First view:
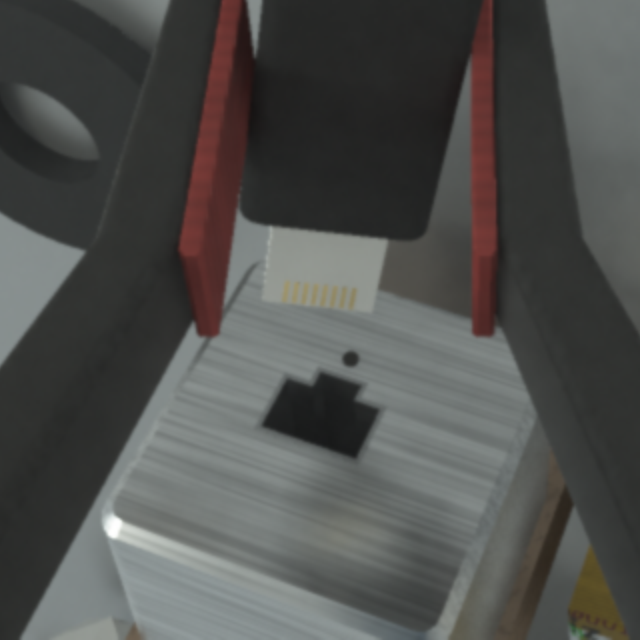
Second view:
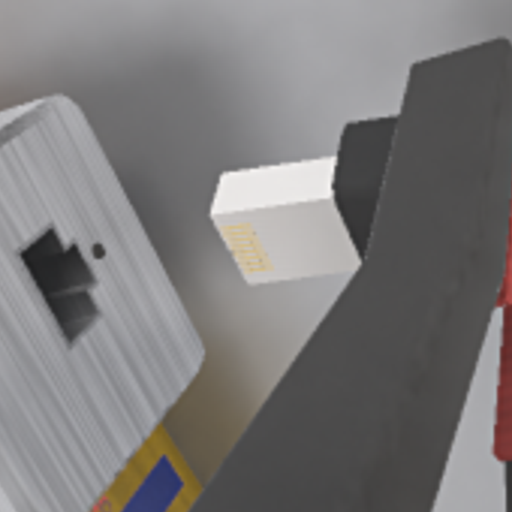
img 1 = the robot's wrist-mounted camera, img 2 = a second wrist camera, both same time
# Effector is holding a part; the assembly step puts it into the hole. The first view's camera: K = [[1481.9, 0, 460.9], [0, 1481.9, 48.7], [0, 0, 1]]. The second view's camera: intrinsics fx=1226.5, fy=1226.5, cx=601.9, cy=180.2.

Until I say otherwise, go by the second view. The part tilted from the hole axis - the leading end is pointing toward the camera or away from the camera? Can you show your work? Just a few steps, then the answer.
If it were straight, the part would be seen about 60° from end-on
It's seen about 67° from end-on
Its rear end leans 67 - 60 = 7° away from the camera, so its leading end points toward the camera
Answer: Toward
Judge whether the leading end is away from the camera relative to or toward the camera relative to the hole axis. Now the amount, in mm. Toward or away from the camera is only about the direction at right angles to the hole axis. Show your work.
The second view: leading end at (234, 230), hole at (60, 285)
The first view: leading end at (319, 283), hole at (320, 417)
Let g be the gap along the axis, d the offset away from the second view's camera, and s the offset downward in the second view
s ≈ -0.9 mm
In the second view it looks 18.9 mm out along the axis: 0.79 g + 0.61 d = 18.9
In the first view it looks 1.5 mm across the axis (right is positive): 0.76 d + 0.65 s = 1.5
Solving: g = 21.8 mm, d = 2.7 mm
Answer: 2.7 mm away
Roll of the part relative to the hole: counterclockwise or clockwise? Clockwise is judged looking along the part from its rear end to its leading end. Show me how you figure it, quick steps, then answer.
Across its leading end, its midline runs from (214, 194) to (252, 264)
Matched to the hole, that would run from (219, 183) to (248, 275)
So it's rolled about 21° counterclockwise
Answer: Counterclockwise
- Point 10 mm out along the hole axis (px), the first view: (314, 368)
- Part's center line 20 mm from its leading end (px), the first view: (341, 156)
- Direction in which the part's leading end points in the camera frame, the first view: [-0.17, 0.73, 0.66]
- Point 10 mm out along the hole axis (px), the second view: (133, 265)
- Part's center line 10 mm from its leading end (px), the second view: (318, 218)
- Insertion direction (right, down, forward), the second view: [-0.94, 0.25, 0.24]
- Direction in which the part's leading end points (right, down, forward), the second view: [-0.98, 0.14, 0.10]
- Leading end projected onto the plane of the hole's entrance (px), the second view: (73, 273)
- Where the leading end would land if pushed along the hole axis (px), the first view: (331, 398)
